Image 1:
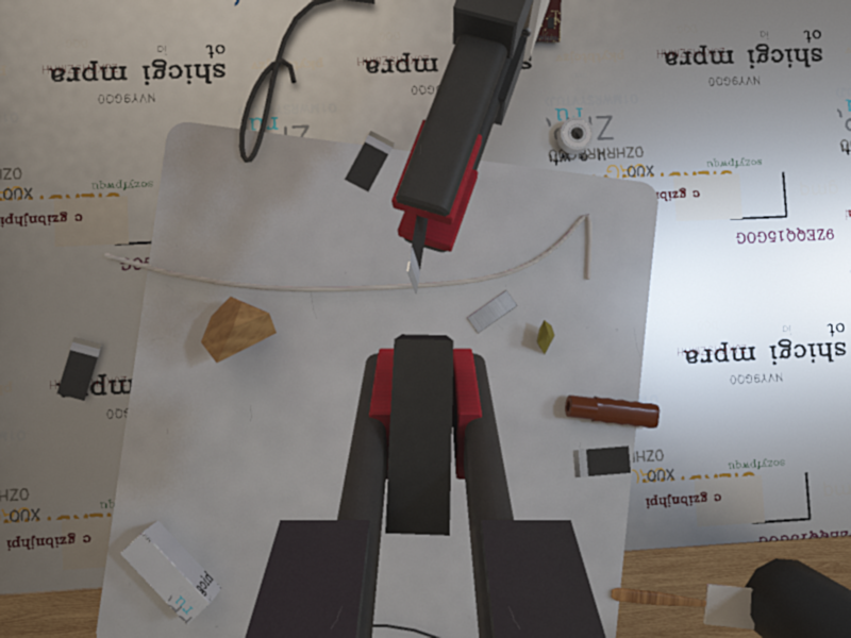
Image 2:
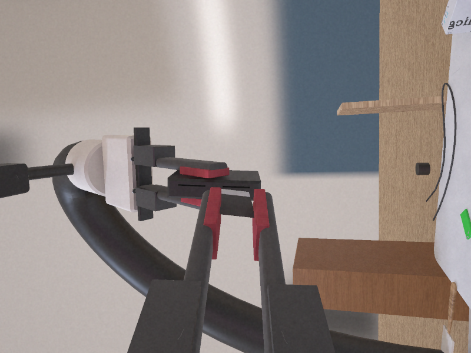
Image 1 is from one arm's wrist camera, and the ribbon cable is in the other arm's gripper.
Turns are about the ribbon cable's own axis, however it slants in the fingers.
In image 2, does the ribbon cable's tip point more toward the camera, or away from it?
Away
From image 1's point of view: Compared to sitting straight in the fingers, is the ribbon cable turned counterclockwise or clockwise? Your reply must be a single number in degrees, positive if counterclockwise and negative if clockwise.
6
